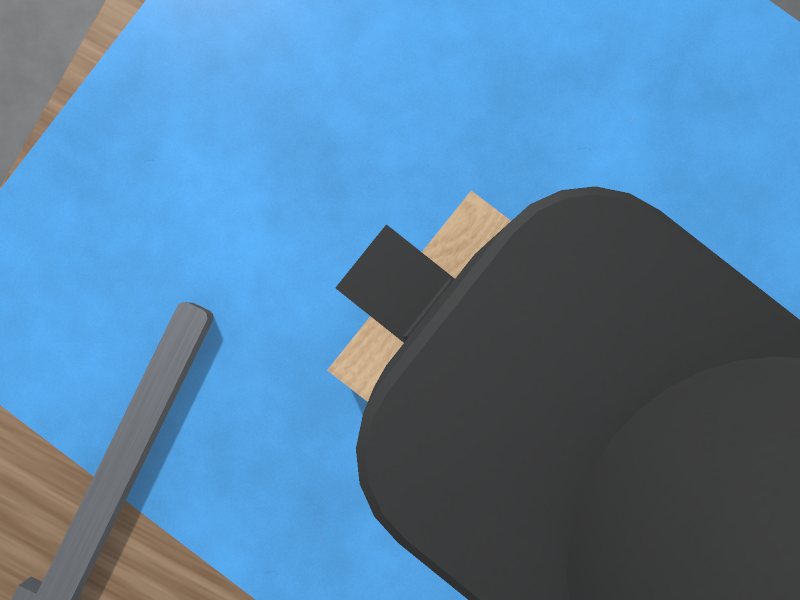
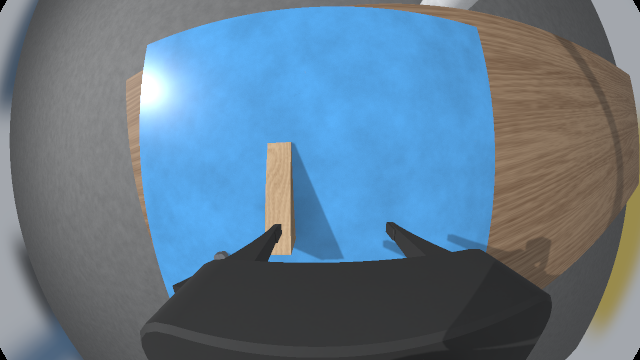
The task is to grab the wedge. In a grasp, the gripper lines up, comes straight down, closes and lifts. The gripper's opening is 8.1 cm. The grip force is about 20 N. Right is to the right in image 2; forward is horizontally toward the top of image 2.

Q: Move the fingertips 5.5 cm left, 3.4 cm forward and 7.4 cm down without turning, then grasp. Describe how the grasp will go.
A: It's held firmly, and lifts cleanly.

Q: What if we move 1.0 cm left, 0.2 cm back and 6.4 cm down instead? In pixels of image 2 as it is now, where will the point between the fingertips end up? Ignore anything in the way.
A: [321, 210]

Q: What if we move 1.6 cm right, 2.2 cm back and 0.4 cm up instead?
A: [354, 256]
